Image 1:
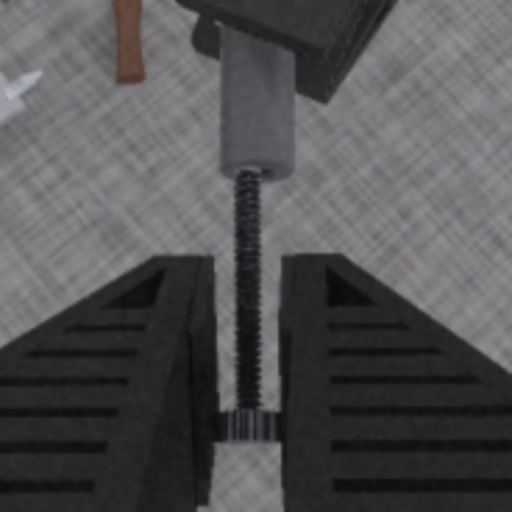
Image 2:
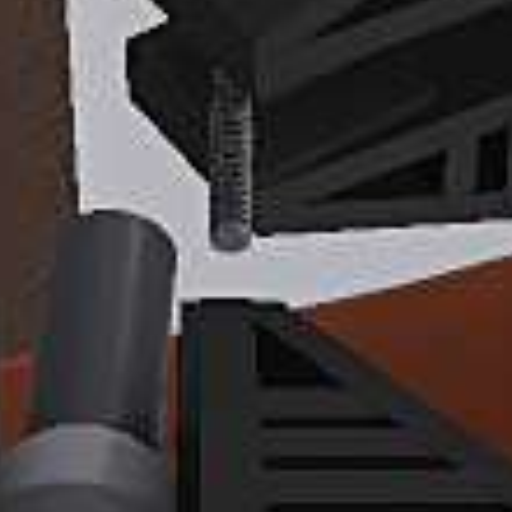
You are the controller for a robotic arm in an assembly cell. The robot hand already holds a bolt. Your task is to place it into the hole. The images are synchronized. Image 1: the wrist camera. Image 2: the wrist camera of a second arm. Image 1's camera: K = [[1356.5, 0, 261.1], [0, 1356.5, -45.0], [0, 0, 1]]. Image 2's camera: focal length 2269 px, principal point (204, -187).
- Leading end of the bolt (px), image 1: (247, 170)
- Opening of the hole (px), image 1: (257, 174)
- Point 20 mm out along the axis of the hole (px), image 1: (257, 362)
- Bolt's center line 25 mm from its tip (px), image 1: (248, 423)
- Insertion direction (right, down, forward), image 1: [0.00, -0.91, 0.41]
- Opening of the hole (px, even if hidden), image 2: (113, 249)
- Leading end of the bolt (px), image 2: (230, 240)
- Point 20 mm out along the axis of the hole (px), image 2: (137, 45)
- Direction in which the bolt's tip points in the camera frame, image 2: [-0.03, 0.60, -0.80]
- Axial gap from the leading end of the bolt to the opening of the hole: 1.7 mm
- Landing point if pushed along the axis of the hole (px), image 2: (228, 259)
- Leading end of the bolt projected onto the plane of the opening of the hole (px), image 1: (247, 154)
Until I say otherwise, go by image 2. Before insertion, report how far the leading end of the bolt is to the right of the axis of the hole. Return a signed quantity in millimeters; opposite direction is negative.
7.6
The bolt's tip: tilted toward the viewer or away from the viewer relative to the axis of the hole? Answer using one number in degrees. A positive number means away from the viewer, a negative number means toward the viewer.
0
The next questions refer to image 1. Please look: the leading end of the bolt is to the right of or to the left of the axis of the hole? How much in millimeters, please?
Left, 1.1 mm
